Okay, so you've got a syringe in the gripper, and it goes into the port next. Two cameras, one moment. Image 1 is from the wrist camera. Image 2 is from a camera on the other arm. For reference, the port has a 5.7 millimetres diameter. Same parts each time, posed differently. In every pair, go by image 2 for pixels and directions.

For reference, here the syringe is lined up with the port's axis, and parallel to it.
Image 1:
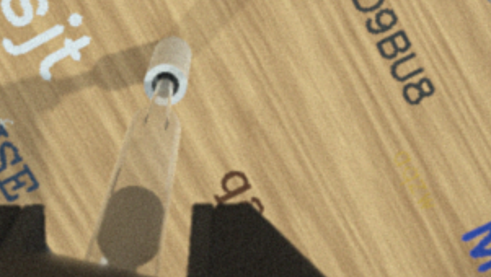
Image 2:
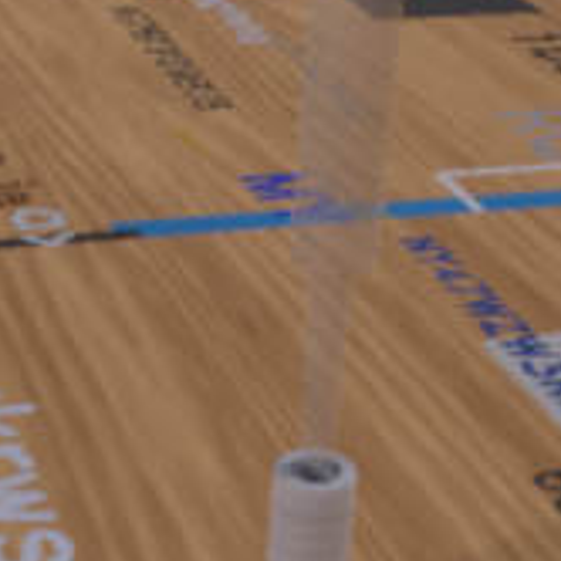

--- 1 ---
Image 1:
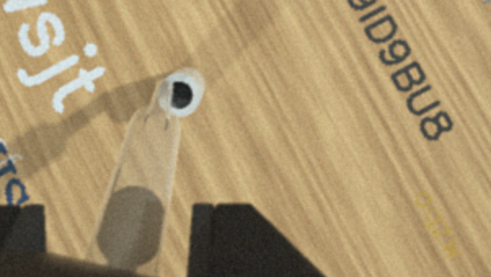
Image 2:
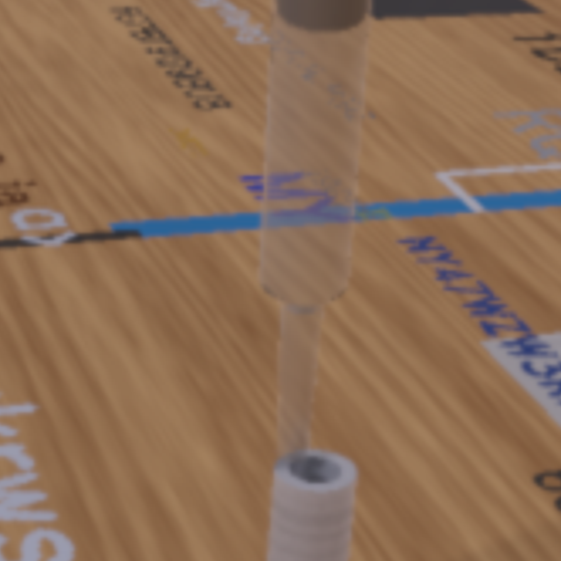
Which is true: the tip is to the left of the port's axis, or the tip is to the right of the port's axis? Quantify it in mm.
3 mm left

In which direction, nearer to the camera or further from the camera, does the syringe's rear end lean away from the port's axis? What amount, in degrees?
13.4 degrees nearer

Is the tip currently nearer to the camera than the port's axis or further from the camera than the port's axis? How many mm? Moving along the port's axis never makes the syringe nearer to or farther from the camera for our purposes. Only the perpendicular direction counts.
2 mm further
